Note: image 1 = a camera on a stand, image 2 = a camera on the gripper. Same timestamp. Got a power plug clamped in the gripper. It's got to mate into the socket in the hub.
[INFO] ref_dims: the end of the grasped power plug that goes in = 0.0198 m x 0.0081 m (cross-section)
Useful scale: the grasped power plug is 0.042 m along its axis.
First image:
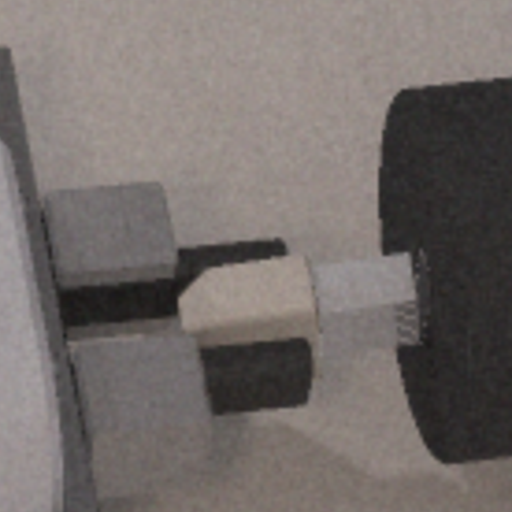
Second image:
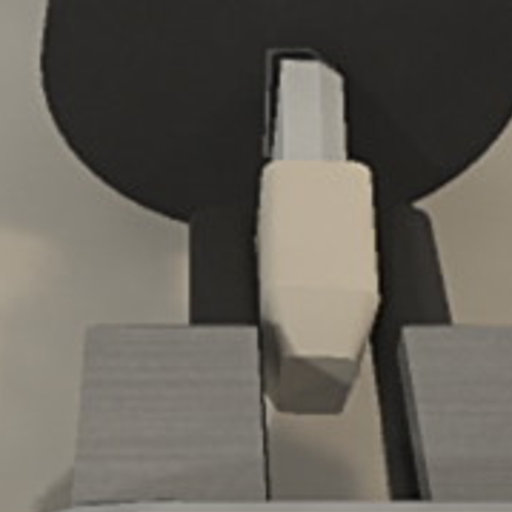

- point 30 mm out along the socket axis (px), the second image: (315, 275)
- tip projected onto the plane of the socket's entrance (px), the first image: (422, 301)
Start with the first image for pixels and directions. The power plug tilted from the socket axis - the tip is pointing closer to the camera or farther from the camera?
closer
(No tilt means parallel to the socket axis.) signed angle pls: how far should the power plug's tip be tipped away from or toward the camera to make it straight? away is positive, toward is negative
+8°
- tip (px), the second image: (306, 106)
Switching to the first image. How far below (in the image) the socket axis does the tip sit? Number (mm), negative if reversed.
+0.2
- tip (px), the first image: (414, 302)
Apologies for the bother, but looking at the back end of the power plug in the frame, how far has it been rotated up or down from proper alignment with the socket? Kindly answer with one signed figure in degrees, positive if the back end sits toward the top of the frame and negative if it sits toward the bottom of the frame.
-2°
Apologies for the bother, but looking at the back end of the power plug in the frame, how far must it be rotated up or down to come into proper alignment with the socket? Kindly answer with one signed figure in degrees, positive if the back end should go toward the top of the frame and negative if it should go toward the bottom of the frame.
+2°
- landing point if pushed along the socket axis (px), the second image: (306, 99)
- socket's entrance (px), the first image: (421, 300)
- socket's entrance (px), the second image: (298, 105)
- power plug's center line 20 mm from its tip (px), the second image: (309, 228)
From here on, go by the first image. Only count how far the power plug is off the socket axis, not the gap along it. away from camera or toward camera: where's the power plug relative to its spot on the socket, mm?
toward camera, 1.5 mm
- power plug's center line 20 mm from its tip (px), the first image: (304, 319)
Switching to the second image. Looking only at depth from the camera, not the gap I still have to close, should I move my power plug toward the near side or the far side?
Toward the far side.
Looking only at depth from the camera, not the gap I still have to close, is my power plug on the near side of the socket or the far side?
It's on the near side.
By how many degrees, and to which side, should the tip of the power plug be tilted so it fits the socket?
4° to the left
